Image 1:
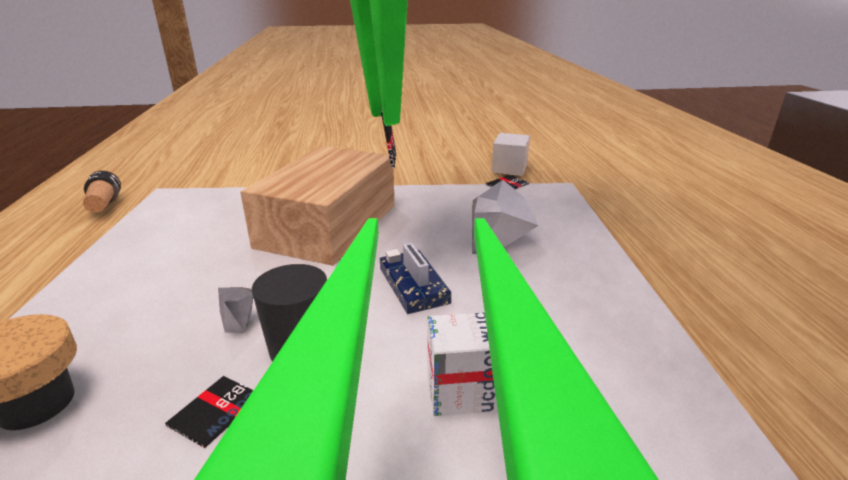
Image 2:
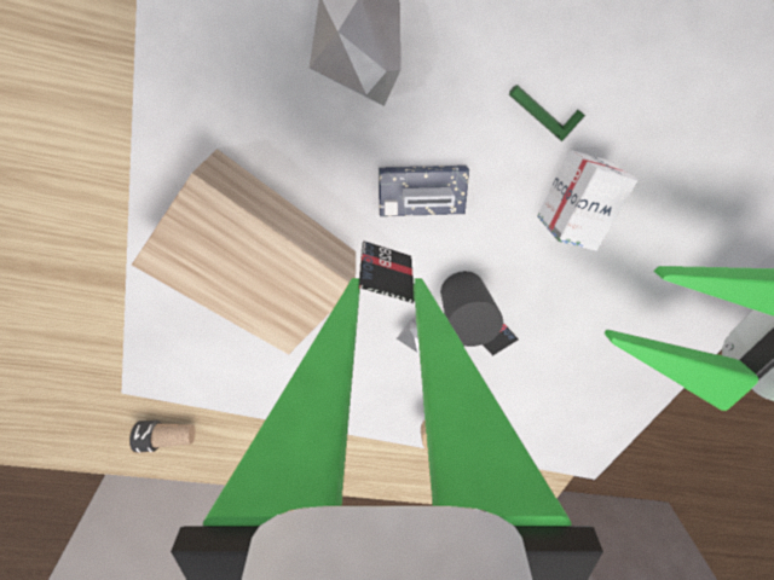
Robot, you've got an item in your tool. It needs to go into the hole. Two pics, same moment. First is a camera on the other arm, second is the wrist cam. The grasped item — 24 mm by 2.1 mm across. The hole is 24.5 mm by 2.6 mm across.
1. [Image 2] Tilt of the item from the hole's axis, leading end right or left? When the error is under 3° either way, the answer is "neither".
Right
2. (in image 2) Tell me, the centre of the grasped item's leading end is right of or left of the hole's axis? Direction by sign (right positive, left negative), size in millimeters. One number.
-26.5
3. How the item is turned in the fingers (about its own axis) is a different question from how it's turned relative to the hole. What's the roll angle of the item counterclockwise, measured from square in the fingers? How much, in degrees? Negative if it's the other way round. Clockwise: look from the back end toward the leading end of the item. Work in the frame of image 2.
-20.9
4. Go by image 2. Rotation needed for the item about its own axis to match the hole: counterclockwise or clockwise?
Counterclockwise
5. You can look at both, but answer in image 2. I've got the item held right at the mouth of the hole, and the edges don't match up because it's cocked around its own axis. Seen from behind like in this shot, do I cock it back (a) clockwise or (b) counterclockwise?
b
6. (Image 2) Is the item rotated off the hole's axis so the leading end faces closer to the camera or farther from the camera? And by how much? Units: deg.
6.4° closer
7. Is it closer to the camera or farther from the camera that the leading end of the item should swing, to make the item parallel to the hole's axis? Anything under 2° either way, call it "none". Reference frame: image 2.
Farther
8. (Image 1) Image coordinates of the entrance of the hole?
x=415, y=254
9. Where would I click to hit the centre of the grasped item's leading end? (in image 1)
x=393, y=160
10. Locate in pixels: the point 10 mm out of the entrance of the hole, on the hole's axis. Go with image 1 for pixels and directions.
x=415, y=239
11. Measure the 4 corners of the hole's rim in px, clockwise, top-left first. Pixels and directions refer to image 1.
x=406, y=245, x=410, y=244, x=425, y=263, x=420, y=264
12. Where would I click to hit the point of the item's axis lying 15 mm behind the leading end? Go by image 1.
x=389, y=136
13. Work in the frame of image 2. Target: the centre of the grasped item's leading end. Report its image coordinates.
x=387, y=249
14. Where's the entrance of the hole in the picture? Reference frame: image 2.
x=429, y=201
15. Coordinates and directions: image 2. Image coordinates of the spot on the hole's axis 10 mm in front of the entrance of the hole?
x=432, y=208
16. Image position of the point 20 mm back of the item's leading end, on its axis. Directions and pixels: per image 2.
x=387, y=276
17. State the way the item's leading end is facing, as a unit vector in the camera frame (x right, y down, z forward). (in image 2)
[0.00, -0.65, 0.76]
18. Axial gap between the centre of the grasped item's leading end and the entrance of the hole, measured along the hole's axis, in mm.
49.7 mm
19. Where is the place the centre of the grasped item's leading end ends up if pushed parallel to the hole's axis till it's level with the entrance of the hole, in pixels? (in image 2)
x=382, y=207
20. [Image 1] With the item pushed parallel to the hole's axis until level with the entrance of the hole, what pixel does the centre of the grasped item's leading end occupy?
x=396, y=235
